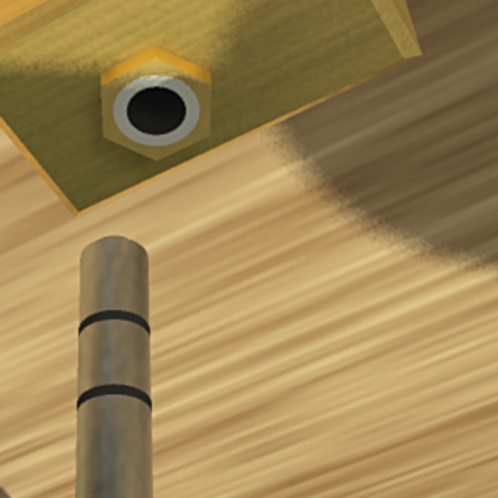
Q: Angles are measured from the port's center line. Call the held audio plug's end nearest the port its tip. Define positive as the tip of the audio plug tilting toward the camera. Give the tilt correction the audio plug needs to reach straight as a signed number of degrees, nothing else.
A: -11
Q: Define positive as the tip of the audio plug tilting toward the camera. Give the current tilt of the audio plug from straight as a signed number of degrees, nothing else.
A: 11
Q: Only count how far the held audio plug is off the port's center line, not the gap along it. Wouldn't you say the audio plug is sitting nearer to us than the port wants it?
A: Yes
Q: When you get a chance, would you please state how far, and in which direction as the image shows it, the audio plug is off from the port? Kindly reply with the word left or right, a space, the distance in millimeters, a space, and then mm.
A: left 4 mm
